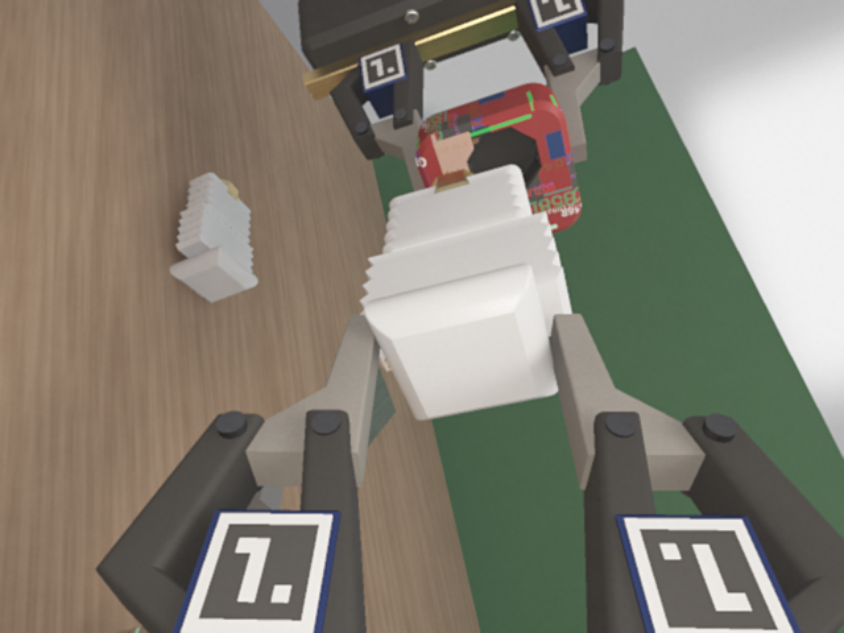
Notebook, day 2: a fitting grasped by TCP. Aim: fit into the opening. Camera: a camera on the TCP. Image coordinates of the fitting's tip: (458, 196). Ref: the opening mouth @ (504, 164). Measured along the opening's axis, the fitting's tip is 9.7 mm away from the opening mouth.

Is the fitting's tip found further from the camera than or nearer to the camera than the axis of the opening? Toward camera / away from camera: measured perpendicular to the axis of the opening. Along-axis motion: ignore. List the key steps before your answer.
Leading end at (458, 196), opening at (504, 164)
Gap along the axis ≈ 9.7 mm
Pushed straight in, it lands at (458, 181)
Its miss has a component of 10.2 px further from the camera
Scale that way ≈ 3.07 px/mm
Offset = 10.2 / 3.07 = 3.3 mm
=> Further

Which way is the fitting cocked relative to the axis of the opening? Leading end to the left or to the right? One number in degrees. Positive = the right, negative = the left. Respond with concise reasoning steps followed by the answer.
Leading end at (458, 196)
50 mm back along its center line: (463, 298)
If it were straight, that would be at (463, 298)
The difference has a component of 0.0 px to the left
At about 4.45 px/mm, that's 0.0 / 4.45 = 0.0 mm
Its back end leans asin(0.0 / 50) = 0° that way
=> 0
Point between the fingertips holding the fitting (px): (464, 331)
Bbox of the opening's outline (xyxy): [469, 130, 539, 195]
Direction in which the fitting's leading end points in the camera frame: [0.03, -0.63, 0.78]
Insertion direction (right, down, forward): [0.03, -0.63, 0.78]
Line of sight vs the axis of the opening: 24 degrees
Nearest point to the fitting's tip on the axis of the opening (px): (507, 178)
